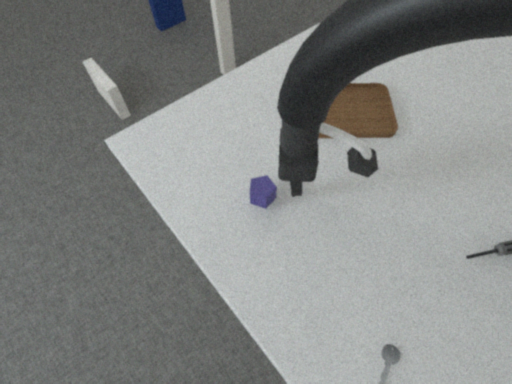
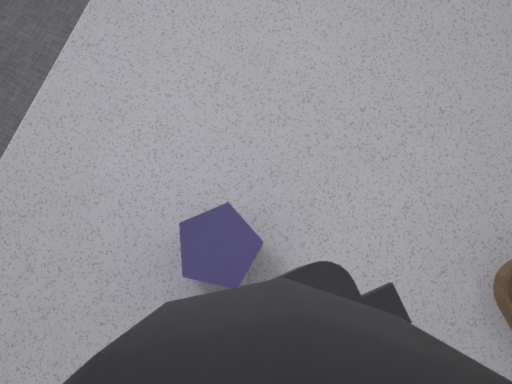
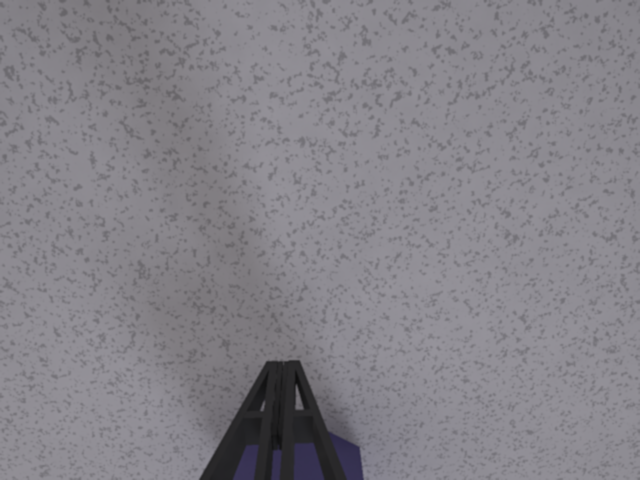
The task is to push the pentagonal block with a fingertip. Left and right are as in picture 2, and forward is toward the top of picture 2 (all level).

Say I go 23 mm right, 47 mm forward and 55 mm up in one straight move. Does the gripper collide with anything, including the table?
No.
